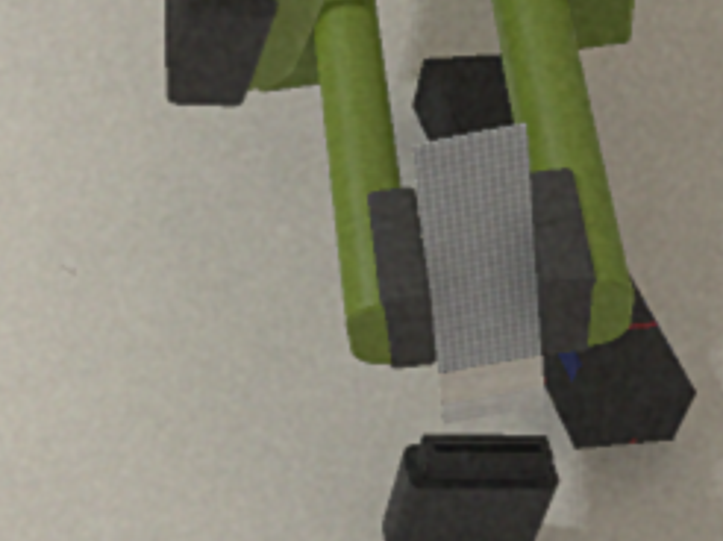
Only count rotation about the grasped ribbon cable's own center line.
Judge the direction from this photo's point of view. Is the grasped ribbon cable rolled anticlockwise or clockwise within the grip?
anticlockwise
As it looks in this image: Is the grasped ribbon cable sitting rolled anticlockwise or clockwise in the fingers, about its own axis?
anticlockwise
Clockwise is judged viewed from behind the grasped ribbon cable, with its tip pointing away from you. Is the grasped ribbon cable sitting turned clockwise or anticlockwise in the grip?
anticlockwise
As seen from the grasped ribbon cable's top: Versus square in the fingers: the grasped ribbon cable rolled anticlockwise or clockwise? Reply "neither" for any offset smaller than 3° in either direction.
anticlockwise
